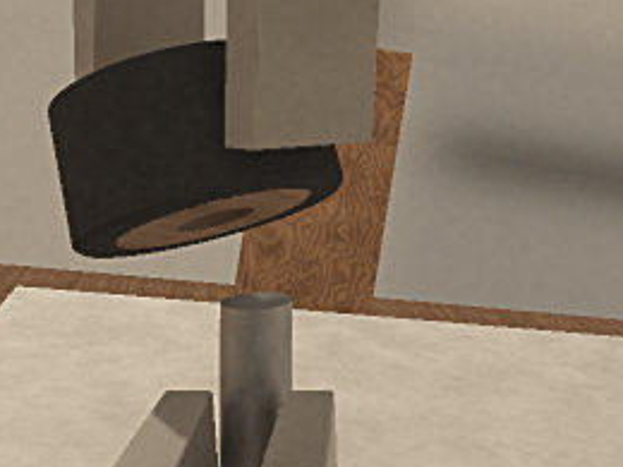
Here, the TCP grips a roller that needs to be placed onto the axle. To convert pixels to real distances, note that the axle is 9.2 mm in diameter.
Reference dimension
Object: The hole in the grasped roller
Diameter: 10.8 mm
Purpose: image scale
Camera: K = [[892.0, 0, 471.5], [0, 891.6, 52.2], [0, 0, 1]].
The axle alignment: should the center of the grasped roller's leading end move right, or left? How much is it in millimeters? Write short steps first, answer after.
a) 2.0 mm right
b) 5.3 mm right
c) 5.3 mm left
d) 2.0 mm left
Leading end at (215, 219), axle at (256, 300)
Gap along the axis ≈ 8.9 mm
Pushed straight on, it lands at (215, 284)
Its miss has a component of 41.3 px left
Scale that way ≈ 7.72 px/mm
Offset = 41.3 / 7.72 = 5.3 mm
=> b
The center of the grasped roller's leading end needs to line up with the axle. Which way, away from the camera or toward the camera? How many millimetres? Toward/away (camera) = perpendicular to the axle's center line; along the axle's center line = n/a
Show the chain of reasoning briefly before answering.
Leading end at (215, 219), axle at (256, 300)
Gap along the axis ≈ 8.9 mm
Pushed straight on, it lands at (215, 284)
Its miss has a component of 18.8 px away from the camera
Scale that way ≈ 1.78 px/mm
Offset = 18.8 / 1.78 = 10.6 mm
=> 10.6 mm toward
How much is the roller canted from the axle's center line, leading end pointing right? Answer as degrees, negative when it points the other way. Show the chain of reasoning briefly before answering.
Leading end at (215, 219)
10 mm back along its center line: (200, 151)
If it were straight, that would be at (216, 147)
The difference has a component of 16.4 px left
At about 7.4 px/mm, that's 16.4 / 7.4 = 2.2 mm
Its back end leans asin(2.2 / 10) = 13° that way, so its leading end points right
=> 13
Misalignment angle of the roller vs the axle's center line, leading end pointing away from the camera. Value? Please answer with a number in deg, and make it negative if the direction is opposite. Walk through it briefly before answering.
If it were straight, the roller would be seen about 81° from end-on
It's seen about 100° from end-on
Its back end leans 100 - 81 = 19° away from the camera, so its leading end points toward the camera
=> -19
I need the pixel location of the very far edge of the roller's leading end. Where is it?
(227, 237)
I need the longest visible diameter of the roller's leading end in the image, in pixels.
281
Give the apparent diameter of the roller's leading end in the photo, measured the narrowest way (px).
45
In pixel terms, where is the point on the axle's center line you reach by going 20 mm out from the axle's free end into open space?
(257, 145)
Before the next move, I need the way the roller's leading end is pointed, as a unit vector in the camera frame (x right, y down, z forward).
[0.29, 0.92, -0.26]
